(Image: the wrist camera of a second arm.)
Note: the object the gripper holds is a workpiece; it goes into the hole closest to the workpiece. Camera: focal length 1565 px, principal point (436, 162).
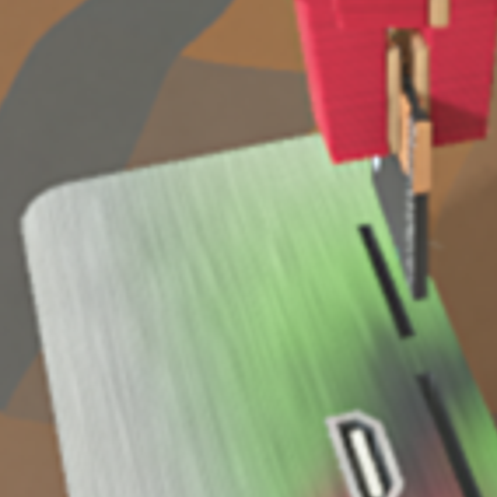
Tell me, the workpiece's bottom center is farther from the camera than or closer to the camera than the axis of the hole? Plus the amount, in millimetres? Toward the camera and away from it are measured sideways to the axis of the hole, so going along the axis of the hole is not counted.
Closer, 7 mm
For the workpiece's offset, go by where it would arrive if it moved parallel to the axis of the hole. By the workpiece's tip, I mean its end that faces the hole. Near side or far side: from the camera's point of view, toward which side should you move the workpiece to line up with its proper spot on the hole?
Far side
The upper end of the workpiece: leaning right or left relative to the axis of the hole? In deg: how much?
0.0 degrees
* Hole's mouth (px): (385, 278)
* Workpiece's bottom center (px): (398, 240)
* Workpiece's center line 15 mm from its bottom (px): (398, 162)
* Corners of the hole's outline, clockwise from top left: (355, 225), (371, 222), (417, 335), (400, 339)
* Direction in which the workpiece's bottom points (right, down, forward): [-0.01, 0.74, 0.68]
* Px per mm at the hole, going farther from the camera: 4.8
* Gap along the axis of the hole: 15 mm
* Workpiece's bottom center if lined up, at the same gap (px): (384, 208)
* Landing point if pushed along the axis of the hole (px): (399, 310)
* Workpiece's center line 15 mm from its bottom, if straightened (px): (398, 162)
